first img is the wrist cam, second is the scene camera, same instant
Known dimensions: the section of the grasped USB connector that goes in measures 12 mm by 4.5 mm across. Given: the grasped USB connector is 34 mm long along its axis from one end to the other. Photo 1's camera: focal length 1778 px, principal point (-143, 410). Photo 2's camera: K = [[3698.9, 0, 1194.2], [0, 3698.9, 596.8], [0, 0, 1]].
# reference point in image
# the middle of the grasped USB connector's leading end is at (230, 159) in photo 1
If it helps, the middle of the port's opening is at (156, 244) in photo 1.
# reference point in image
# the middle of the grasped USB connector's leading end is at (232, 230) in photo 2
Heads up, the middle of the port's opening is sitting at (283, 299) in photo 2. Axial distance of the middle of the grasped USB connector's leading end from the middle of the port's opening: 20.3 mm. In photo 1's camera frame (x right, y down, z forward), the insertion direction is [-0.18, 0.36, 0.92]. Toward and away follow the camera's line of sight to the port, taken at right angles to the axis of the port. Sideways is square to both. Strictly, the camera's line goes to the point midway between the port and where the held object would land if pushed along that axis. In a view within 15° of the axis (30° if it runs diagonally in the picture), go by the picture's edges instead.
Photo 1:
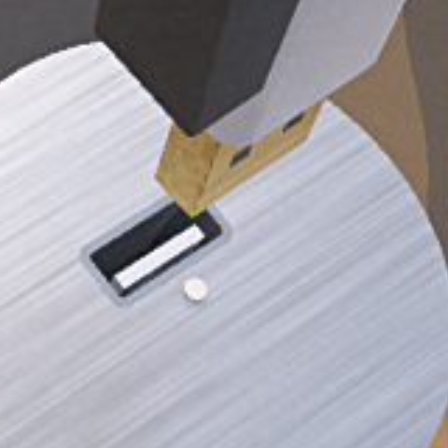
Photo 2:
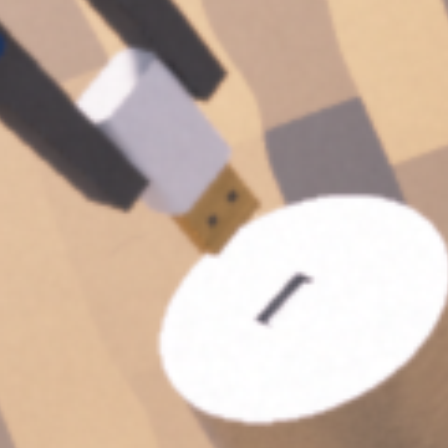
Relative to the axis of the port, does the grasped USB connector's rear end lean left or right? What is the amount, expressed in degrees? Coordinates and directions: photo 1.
left, 9°
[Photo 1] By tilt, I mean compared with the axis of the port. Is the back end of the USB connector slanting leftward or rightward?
It slants leftward.
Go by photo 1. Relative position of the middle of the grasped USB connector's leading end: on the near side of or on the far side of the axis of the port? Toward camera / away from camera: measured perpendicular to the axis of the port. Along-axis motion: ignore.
near side
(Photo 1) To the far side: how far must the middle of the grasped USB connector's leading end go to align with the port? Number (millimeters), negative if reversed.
3.2
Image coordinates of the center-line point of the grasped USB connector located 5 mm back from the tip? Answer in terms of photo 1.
(245, 122)
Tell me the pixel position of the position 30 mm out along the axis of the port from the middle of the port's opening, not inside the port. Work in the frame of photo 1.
(296, 60)
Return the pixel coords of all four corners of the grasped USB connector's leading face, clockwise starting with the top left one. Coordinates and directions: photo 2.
(244, 200), (263, 204), (219, 259), (201, 255)
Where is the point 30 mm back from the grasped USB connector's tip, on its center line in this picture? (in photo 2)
(128, 102)
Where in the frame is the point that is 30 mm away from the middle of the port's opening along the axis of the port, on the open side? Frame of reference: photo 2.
(213, 173)
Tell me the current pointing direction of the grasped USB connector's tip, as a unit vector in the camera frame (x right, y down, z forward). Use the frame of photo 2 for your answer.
[0.35, 0.59, 0.73]
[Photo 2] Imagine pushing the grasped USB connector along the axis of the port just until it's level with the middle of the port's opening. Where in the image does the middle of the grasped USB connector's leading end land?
(279, 314)
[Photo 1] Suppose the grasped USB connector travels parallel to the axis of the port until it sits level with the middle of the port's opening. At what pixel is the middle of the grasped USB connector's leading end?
(143, 273)
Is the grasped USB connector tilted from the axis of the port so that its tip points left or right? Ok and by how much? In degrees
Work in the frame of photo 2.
right, 8°
